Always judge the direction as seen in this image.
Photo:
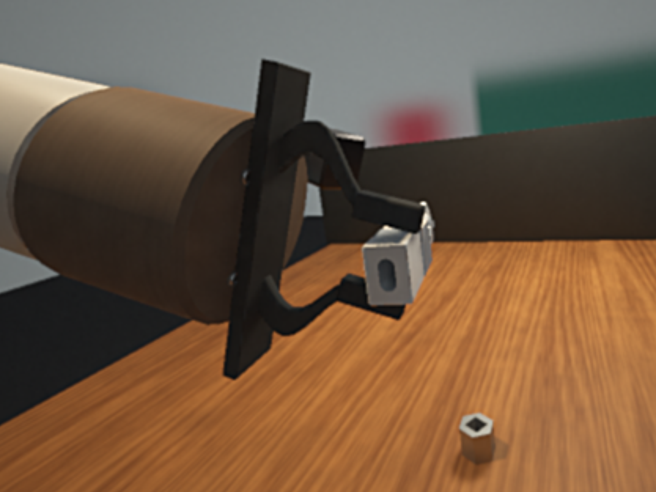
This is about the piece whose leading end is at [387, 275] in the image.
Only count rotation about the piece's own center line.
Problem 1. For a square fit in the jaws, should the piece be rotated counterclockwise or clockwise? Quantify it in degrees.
18 deg clockwise
